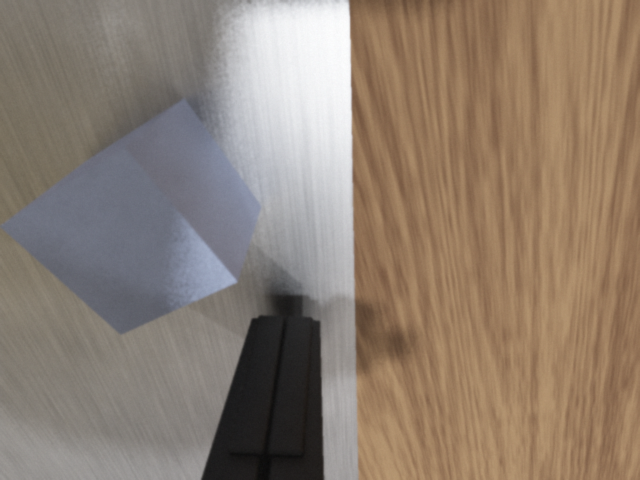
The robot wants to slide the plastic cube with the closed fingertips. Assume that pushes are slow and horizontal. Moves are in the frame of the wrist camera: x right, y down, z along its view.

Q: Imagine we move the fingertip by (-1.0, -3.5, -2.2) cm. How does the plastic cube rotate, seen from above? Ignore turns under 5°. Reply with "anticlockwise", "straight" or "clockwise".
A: anticlockwise

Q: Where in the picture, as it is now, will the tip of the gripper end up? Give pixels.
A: (229, 209)

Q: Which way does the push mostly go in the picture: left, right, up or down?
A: up

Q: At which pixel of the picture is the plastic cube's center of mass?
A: (152, 214)
